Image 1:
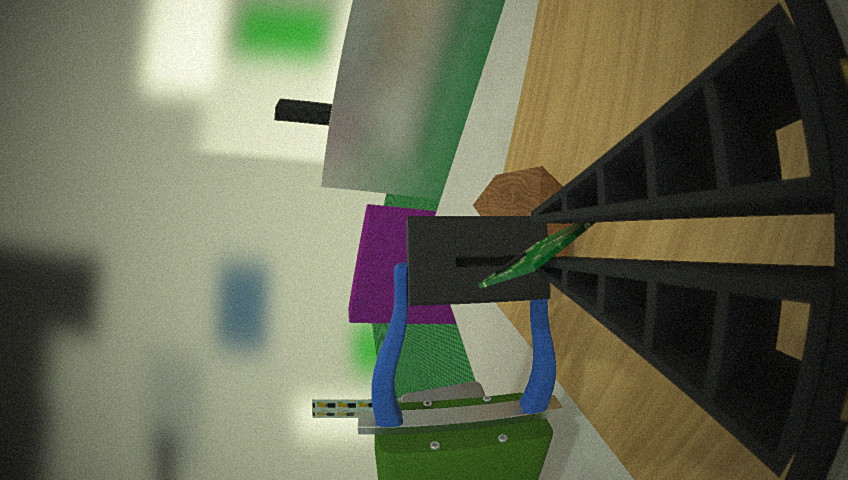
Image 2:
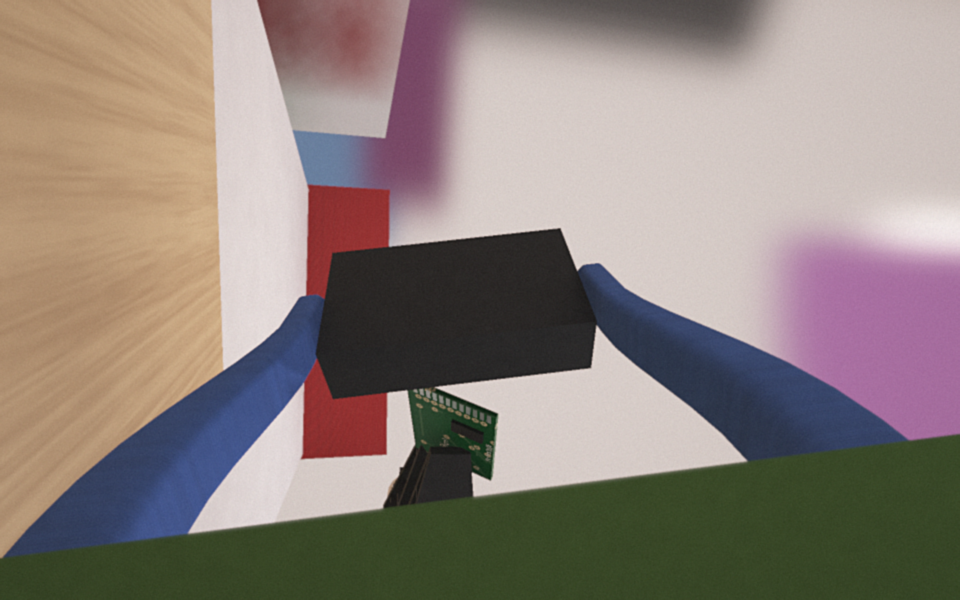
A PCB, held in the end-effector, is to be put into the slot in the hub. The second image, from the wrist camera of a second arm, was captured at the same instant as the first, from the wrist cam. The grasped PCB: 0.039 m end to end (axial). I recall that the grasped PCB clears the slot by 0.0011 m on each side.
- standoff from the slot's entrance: 19.8 mm
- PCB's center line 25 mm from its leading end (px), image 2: (452, 441)
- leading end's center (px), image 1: (510, 264)
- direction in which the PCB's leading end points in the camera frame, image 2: [0.02, -0.67, -0.74]
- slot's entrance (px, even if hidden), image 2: (443, 338)
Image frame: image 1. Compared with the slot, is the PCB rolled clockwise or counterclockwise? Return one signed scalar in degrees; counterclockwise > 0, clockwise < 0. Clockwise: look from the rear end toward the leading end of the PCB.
31
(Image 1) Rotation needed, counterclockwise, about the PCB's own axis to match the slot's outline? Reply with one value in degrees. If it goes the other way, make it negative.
-31
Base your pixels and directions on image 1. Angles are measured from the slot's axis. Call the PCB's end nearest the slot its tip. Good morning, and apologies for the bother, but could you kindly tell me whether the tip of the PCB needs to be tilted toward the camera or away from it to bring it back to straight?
Away
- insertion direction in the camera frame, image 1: [-0.10, 0.12, 0.99]
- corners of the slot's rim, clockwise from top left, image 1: (456, 256), (527, 255), (527, 264), (456, 266)
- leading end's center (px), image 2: (451, 396)
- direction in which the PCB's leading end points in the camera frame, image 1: [-0.16, 0.23, 0.96]
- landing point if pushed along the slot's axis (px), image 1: (493, 267)
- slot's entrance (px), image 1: (493, 261)
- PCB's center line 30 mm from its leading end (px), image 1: (555, 245)
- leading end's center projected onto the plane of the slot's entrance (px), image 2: (443, 345)
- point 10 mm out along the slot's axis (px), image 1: (500, 259)
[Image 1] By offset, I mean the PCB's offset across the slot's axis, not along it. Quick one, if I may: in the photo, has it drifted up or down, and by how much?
Down, 2.3 mm
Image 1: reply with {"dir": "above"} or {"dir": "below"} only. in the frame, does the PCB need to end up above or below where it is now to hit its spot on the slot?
{"dir": "above"}
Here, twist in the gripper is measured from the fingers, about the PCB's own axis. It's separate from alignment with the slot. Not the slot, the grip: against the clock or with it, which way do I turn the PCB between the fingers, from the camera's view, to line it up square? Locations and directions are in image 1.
with
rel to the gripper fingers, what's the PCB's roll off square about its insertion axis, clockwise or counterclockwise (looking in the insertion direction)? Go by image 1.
counterclockwise
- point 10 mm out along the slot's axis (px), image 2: (447, 365)
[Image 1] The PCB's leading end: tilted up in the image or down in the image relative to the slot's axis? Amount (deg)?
down, 6°
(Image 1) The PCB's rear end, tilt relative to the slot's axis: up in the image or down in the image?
up
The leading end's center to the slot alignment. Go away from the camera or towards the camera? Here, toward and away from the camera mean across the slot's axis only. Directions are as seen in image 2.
away
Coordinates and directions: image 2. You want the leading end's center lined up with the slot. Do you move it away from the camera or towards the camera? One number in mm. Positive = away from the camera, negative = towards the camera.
2.3
